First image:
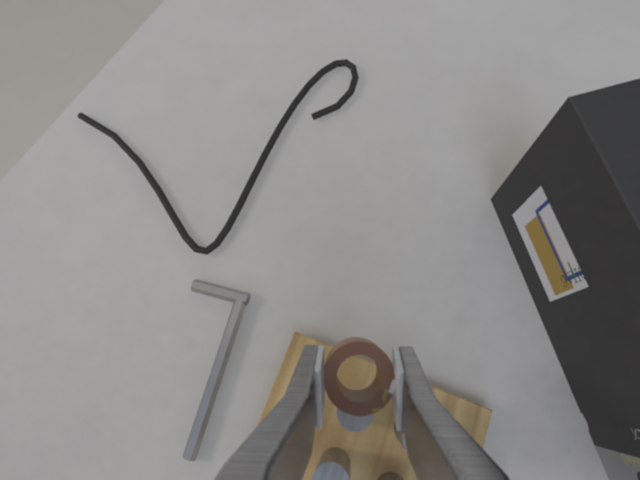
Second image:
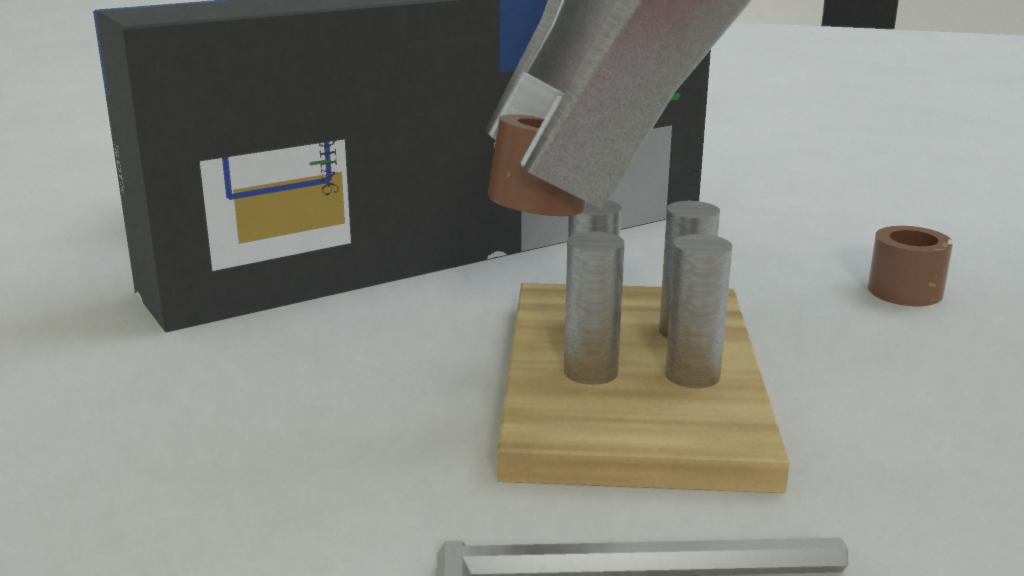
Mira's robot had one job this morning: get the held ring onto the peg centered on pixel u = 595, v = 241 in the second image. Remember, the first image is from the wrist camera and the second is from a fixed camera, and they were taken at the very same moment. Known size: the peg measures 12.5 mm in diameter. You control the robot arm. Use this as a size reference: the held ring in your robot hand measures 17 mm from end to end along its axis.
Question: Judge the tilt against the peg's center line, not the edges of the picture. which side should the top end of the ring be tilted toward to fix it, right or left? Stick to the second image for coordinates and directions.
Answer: left
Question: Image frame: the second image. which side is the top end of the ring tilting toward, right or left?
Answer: right
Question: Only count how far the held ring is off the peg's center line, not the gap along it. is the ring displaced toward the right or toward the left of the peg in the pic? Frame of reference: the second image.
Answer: toward the left
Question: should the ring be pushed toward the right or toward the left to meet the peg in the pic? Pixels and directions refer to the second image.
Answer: toward the right
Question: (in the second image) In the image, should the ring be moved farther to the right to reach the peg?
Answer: Yes
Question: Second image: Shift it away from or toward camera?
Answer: Away
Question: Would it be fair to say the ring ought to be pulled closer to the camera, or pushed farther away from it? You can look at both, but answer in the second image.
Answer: pushed
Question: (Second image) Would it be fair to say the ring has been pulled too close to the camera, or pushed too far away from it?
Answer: pulled
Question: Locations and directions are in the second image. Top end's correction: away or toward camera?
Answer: toward
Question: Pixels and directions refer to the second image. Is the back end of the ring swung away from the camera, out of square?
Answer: Yes
